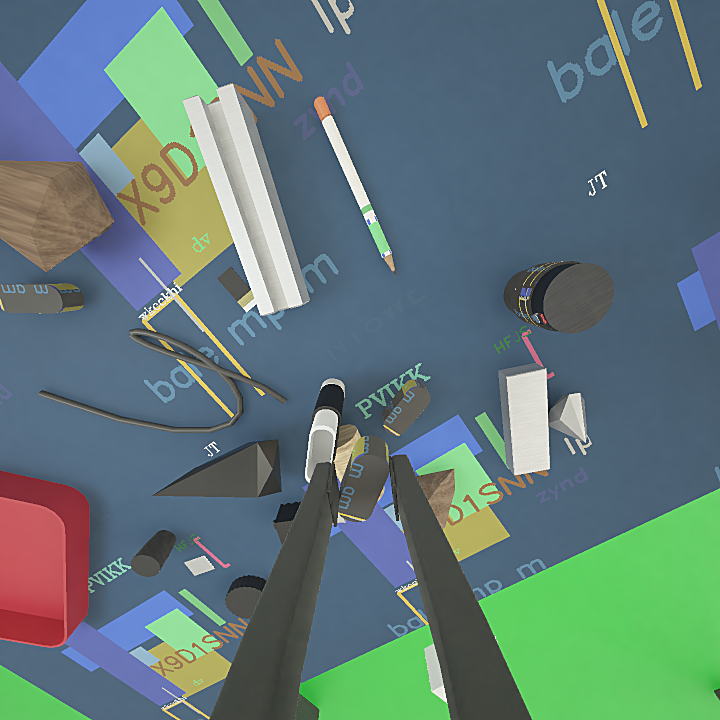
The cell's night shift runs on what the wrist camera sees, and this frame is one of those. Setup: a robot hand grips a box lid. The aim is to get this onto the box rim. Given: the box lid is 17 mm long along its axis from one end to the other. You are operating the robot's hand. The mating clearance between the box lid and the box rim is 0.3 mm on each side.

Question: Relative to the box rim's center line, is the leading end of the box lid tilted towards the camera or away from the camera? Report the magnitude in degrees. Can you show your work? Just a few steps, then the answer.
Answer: If it were straight, the box lid would be seen about 38° from end-on
It's seen about 40° from end-on
Its tail end leans 40 - 38 = 2° away from the camera, so its leading end points towards the camera
So: Towards, 2 degrees

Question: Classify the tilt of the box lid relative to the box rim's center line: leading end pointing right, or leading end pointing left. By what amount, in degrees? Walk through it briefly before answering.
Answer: Leading end at [363, 468]
10 mm back along its center line: [363, 480]
If it were straight, that would be at [363, 479]
The difference has a component of 0.8 px left
At about 1.8 px/mm, that's 0.8 / 1.8 = 0.4 mm
Its tail end leans asin(0.4 / 10) = 2° that way, so its leading end points right
So: Right, 2 degrees

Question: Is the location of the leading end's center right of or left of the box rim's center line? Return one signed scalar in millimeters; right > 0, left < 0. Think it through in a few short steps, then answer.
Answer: Leading end at [363, 468], box rim at [319, 456]
Gap along the axis ≈ 6.2 mm
Pushed straight on, it lands at [363, 461]
Its miss has a component of 43.9 px right
Scale that way ≈ 1.65 px/mm
Offset = 43.9 / 1.65 = 26.6 mm
So: 26.6

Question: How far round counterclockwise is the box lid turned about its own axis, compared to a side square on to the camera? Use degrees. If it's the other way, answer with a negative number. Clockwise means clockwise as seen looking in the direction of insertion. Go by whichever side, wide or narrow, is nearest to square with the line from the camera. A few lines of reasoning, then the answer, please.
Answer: Across its leading end, its midline runs from [347, 463] to [379, 472]
Square to the camera, that would run from [347, 467] to [380, 469]
So it's rolled about 15° clockwise
So: -15

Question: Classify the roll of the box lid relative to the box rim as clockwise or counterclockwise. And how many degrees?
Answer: Clockwise, 9 degrees

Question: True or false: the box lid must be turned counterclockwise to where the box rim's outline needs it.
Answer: True

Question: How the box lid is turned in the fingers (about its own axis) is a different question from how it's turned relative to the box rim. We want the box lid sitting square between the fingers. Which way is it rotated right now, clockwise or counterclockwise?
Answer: Right now it's rotated clockwise, by 24°.
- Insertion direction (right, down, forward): [0.00, -0.29, 0.96]
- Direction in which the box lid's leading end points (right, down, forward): [0.05, -0.34, 0.94]
